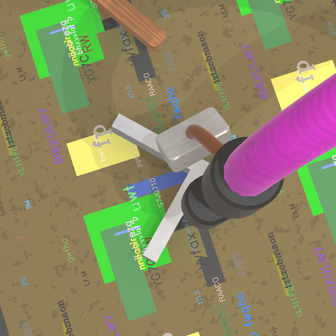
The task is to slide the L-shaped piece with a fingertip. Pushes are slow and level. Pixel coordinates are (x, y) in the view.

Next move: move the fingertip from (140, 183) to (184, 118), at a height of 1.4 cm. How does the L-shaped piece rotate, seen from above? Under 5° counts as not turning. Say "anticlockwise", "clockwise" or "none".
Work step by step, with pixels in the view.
In the view, it goes mostly up.
The center of mass is at (166, 180).
The push's line passes left of the center of mass.
Pushing up, left of the center of mass, turns it clockwise.
Answer: clockwise
